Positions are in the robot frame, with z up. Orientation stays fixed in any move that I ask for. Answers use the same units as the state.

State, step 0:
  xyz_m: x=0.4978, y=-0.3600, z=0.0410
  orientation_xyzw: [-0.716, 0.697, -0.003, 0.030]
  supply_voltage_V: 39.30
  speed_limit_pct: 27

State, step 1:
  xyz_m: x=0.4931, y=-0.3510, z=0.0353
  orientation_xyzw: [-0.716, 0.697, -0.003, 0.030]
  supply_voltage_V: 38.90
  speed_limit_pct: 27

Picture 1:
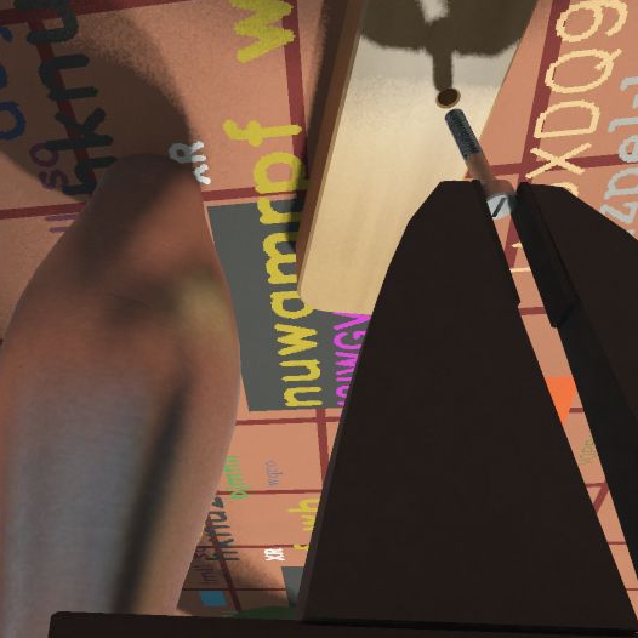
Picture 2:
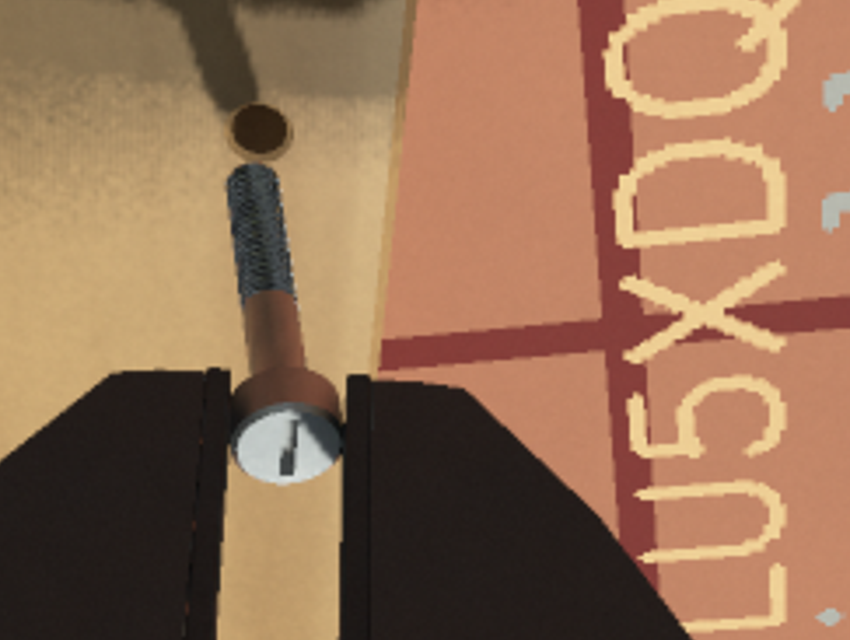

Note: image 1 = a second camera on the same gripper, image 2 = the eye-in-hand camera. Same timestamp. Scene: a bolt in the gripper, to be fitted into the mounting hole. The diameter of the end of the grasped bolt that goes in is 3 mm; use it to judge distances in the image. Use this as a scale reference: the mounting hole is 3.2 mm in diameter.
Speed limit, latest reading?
27%
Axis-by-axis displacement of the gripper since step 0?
x=-0.0047, y=0.0090, z=-0.0057
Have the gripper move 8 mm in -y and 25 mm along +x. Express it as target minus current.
x=0.0250, y=-0.0080, z=0.0000
